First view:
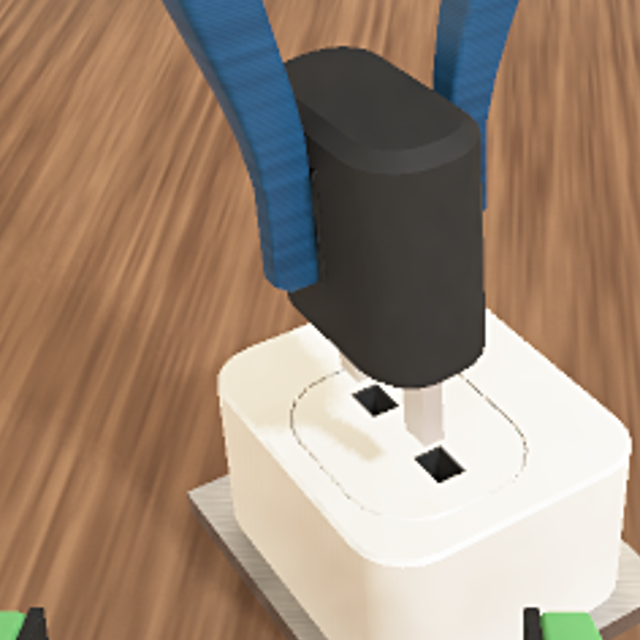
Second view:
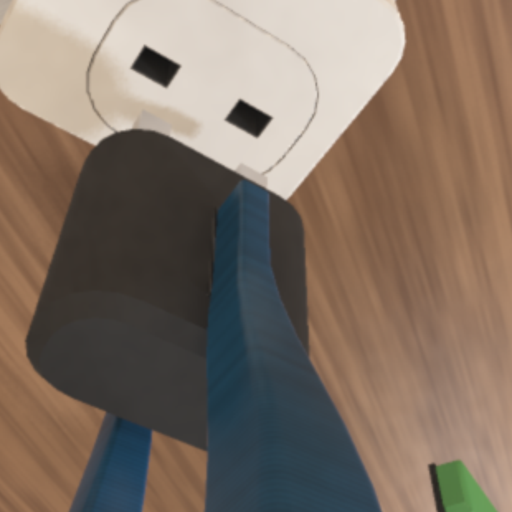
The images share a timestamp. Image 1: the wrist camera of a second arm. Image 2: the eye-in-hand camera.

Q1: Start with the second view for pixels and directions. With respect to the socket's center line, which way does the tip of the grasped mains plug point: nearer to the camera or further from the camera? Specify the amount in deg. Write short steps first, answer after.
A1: Tip at (201, 149)
50 mm back along its center line: (178, 334)
If it were straight, that would be at (189, 331)
The difference has a component of 3.3 px further from the camera
At about 4.71 px/mm, that's 3.3 / 4.71 = 0.7 mm
Its tail end leans asin(0.7 / 50) = 1° that way, so its tip points nearer to the camera
So: 1° nearer
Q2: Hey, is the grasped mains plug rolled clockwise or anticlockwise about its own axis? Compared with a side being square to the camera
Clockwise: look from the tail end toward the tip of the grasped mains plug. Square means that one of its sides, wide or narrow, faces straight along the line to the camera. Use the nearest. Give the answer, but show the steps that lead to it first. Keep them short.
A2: Across its tip, its midline runs from (138, 115) to (261, 182)
Square to the camera, that would run from (130, 139) to (272, 159)
So it's rolled about 24° clockwise
So: Clockwise
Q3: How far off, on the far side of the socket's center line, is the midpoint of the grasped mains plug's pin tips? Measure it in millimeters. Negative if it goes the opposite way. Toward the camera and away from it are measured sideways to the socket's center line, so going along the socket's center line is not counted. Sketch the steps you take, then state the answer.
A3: The second view: tip at (201, 149), socket at (203, 93)
The first view: tip at (390, 402), socket at (406, 431)
Let g be the gap along the axis, d the offset away from the second view's camera, and s the offset to the right in the second view
s ≈ 0.5 mm
In the second view it looks 10.9 mm out along the axis: 0.48 g + 0.88 d = 10.9
In the first view it looks 5.2 mm out along the axis: 0.75 g - 0.57 d - 0.34 s = 5.2
Solving: g = 11.7 mm, d = 6.0 mm
So: 6.0
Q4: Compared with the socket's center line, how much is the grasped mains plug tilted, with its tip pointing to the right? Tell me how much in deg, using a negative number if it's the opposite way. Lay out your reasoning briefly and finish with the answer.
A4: Tip at (201, 149)
50 mm back along its center line: (178, 334)
If it were straight, that would be at (189, 331)
The difference has a component of 10.9 px to the left
At about 6.71 px/mm, that's 10.9 / 6.71 = 1.6 mm
Its tail end leans asin(1.6 / 50) = 2° that way, so its tip points to the right
So: 2
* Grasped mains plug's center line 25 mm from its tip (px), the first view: (381, 289)
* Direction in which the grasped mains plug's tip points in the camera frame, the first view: [0.05, 0.79, 0.61]
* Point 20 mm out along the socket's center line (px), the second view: (199, 146)
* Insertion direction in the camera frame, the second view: [-0.02, -0.62, 0.78]
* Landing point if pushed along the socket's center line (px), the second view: (203, 119)
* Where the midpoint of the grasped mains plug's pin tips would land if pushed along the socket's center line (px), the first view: (392, 451)
